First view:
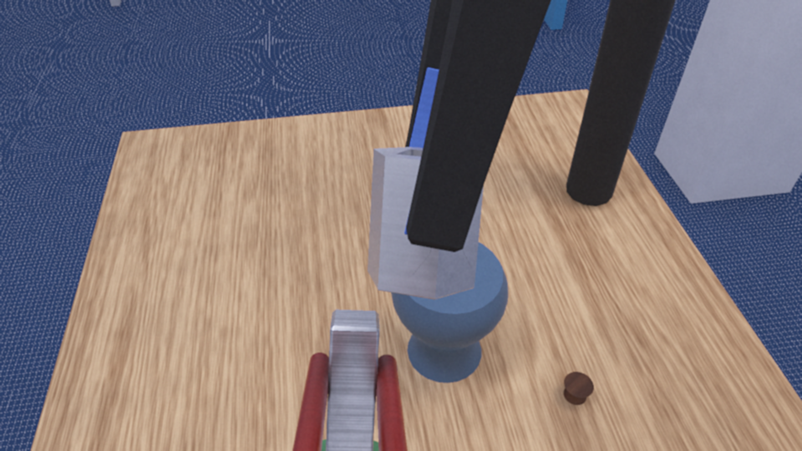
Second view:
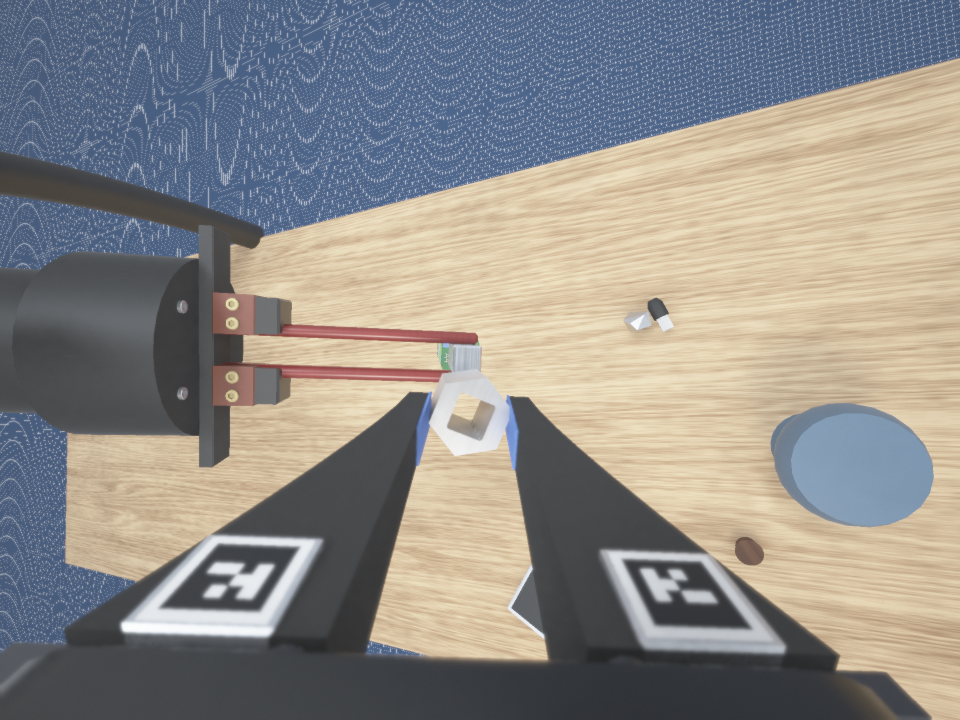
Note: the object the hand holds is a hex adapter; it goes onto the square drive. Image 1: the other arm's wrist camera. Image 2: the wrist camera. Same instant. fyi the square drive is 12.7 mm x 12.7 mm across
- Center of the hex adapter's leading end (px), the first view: (419, 280)
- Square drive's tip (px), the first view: (355, 317)
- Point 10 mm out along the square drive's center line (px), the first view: (357, 281)
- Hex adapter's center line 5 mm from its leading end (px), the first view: (420, 261)
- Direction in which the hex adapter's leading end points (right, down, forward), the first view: [-0.06, 0.97, 0.23]
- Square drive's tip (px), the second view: (467, 360)
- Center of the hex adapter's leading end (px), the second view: (463, 400)
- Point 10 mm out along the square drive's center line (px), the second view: (469, 361)
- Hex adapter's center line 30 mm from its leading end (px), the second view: (470, 415)
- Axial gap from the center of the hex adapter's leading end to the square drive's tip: 11.9 mm
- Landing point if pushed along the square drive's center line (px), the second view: (461, 396)
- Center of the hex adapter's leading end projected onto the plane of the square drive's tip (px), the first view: (416, 323)

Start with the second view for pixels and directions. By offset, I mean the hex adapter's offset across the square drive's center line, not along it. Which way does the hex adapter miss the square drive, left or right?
left

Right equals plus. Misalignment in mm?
-2.8 mm

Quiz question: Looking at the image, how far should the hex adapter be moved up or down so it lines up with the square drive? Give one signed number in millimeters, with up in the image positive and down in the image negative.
+15.9 mm

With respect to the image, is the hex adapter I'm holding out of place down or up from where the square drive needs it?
down

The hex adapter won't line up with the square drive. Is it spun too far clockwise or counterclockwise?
It's spun 20° too far clockwise.

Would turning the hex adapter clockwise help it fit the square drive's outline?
No.
